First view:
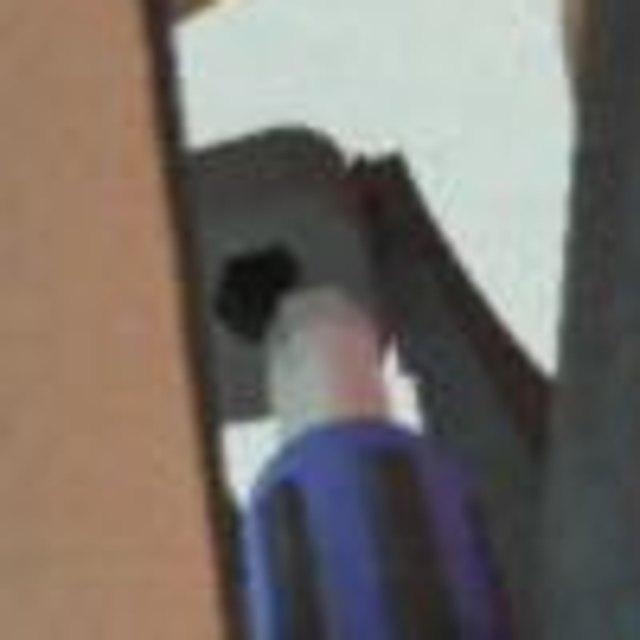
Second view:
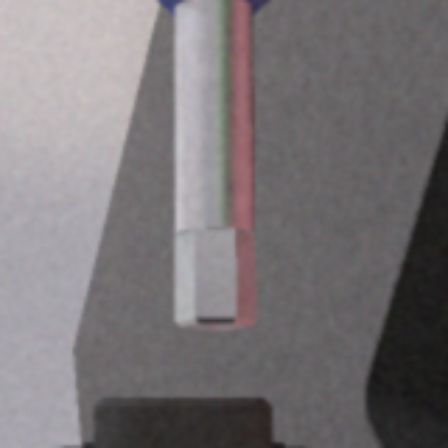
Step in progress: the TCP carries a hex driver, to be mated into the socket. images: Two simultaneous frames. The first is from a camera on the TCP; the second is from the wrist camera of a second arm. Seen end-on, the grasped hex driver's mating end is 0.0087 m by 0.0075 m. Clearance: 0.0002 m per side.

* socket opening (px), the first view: [264, 296]
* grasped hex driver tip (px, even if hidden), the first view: [317, 332]
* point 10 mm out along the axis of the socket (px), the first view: [274, 345]
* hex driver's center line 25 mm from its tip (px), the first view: [341, 451]
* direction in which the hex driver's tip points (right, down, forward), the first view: [-0.02, -0.52, 0.85]
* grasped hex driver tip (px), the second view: [215, 326]
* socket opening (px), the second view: [183, 398]
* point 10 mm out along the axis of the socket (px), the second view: [183, 306]
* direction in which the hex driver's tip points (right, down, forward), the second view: [0.00, 1.00, -0.08]
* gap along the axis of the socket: 8 mm
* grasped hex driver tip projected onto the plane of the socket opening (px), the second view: [215, 398]
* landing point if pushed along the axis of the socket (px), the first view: [308, 294]
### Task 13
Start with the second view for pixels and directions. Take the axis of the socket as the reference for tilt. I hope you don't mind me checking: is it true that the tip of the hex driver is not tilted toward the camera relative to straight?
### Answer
No
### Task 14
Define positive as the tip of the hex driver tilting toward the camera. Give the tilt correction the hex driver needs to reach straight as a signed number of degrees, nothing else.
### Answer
-3
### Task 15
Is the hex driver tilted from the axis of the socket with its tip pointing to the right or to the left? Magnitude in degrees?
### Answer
0°
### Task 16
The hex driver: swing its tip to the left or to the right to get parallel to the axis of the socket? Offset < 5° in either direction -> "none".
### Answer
none
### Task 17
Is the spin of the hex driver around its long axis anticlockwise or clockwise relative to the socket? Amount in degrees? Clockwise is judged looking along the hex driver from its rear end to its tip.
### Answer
1° clockwise
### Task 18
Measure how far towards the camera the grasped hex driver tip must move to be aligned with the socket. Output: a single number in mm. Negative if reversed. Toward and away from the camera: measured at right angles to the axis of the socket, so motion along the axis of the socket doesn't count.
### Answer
-1
